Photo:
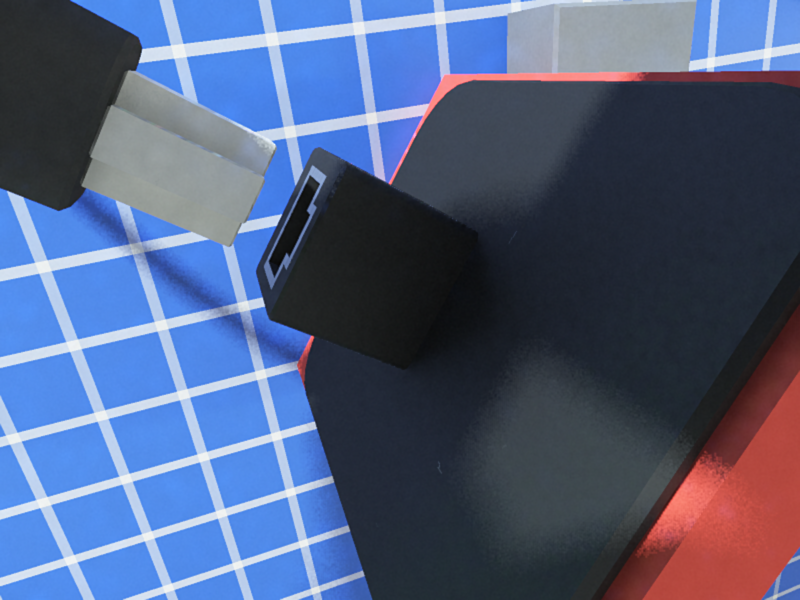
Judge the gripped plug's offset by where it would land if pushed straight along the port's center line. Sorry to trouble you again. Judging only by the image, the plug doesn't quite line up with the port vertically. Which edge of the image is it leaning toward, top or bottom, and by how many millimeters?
Top, 1.4 mm
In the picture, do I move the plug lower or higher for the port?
Move it lower in the picture.
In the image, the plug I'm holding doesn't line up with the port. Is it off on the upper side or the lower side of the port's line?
upper
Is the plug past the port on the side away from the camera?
No
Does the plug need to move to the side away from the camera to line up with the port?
Yes
